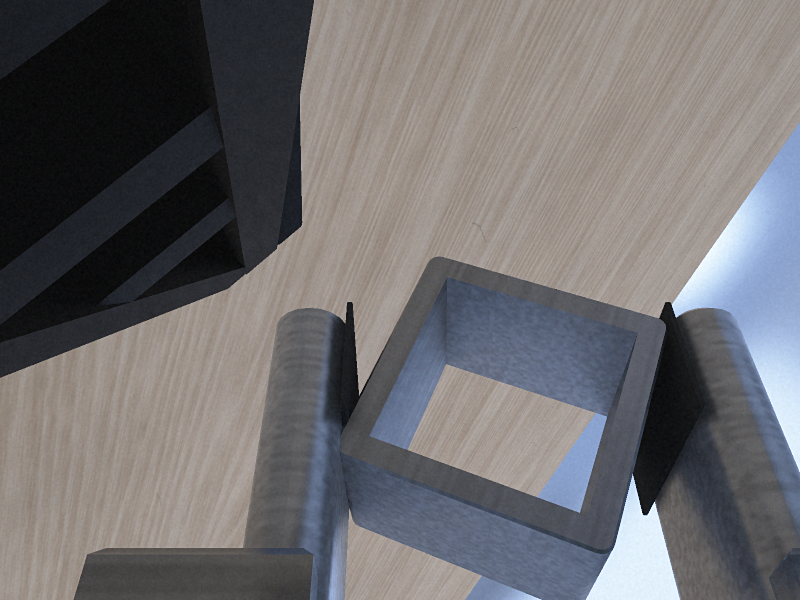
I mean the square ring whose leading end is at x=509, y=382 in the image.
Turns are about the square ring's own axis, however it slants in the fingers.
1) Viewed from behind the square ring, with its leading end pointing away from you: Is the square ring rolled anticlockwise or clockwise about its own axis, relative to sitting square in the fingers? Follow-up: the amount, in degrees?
anticlockwise, 23°

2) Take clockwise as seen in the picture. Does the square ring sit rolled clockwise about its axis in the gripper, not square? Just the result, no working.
yes

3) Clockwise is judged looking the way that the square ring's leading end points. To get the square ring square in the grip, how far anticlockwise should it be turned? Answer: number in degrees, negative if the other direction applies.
-23
